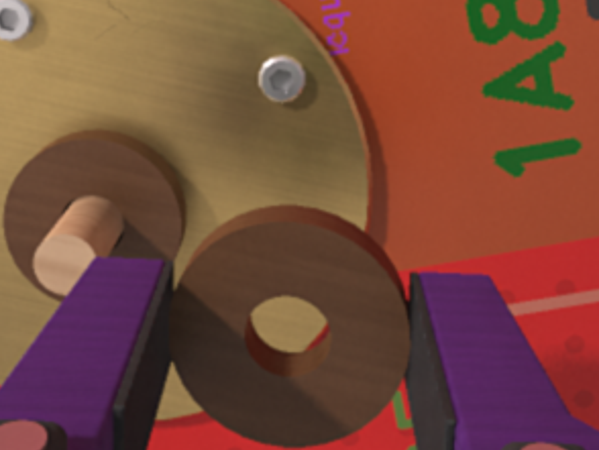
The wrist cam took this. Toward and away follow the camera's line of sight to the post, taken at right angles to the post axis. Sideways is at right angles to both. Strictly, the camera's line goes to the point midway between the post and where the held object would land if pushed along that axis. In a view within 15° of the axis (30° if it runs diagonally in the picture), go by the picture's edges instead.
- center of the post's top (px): (65, 264)
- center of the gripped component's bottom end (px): (291, 314)
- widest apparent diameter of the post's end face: 64 px
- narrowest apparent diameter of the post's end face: 59 px
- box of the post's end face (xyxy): [33, 234, 97, 294]
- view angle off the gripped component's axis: 31 degrees
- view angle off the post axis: 31 degrees
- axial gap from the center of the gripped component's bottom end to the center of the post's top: 16 mm
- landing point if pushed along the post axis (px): (298, 253)

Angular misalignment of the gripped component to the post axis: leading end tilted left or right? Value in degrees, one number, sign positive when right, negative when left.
2

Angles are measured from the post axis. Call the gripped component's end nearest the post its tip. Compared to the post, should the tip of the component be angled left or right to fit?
Left.

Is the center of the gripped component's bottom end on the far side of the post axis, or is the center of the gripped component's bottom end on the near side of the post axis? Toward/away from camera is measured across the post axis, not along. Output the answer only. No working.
near side

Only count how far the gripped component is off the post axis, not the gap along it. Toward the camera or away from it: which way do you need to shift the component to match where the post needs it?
Away
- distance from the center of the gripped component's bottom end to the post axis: 32 mm
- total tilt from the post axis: 3 degrees
